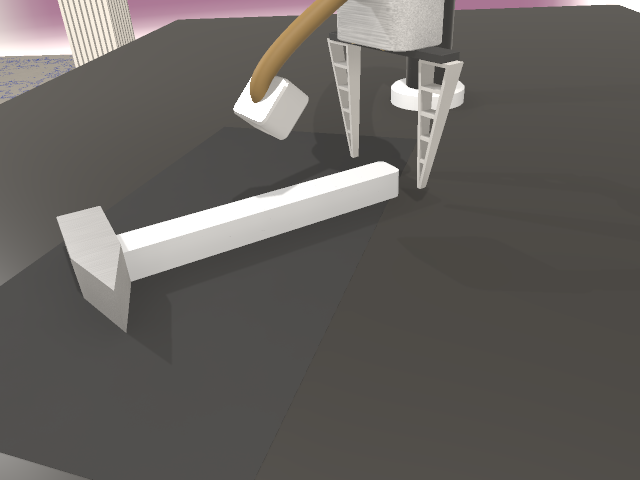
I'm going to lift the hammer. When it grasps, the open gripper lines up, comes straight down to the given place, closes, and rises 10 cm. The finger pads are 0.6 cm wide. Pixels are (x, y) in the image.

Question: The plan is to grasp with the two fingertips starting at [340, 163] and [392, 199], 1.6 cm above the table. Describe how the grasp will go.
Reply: It swings in the fingers, since they grip too far from its center of mass.
